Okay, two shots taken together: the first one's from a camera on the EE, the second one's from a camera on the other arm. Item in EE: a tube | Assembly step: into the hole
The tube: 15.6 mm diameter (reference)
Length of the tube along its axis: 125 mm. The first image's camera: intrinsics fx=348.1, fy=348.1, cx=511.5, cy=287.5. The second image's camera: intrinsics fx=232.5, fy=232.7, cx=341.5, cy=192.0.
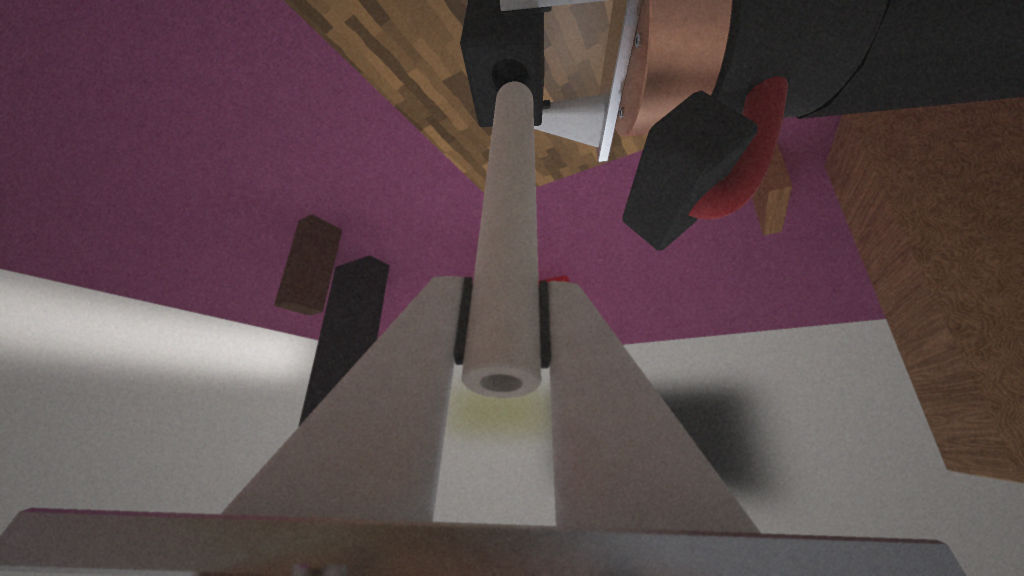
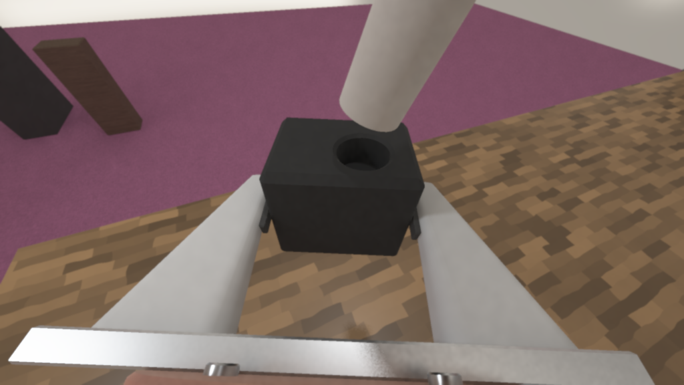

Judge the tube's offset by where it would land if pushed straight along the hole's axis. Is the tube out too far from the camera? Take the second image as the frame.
No

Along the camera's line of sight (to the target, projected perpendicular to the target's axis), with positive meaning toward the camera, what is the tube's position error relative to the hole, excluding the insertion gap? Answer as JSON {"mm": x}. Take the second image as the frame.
{"mm": 3.0}

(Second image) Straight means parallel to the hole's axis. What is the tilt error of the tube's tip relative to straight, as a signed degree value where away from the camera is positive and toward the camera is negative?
+2°

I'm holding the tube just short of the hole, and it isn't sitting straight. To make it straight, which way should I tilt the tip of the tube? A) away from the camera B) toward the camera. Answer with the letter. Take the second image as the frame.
B

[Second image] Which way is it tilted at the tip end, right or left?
left

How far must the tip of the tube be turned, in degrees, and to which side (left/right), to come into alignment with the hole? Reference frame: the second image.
17 degrees, right

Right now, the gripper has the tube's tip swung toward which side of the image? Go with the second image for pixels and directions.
Left
